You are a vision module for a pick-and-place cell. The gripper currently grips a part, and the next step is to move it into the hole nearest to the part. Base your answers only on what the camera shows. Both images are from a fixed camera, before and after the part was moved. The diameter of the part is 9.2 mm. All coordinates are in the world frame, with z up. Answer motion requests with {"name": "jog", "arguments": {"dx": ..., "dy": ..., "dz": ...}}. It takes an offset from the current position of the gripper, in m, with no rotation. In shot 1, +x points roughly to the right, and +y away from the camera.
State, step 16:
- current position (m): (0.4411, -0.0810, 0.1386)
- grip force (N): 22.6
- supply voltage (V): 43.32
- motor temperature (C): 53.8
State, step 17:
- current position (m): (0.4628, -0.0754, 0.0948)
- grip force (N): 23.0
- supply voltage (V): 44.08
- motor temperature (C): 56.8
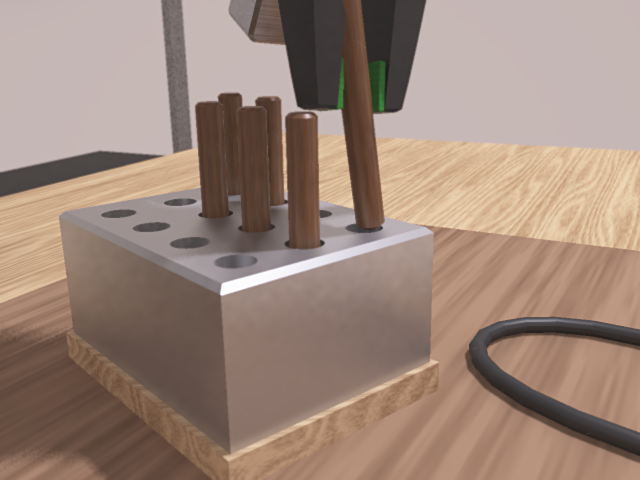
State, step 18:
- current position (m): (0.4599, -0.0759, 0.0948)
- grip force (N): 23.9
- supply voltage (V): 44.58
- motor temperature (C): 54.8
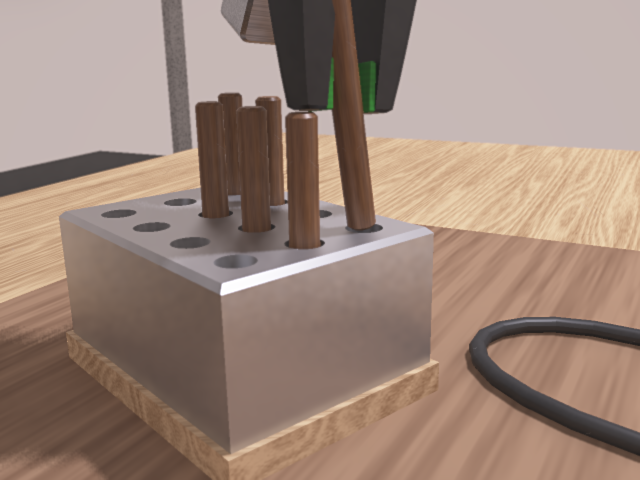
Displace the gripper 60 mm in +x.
{"name": "jog", "arguments": {"dx": 0.0600, "dy": 0.0000, "dz": 0.0000}}
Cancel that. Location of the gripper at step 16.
(0.4411, -0.0810, 0.1386)
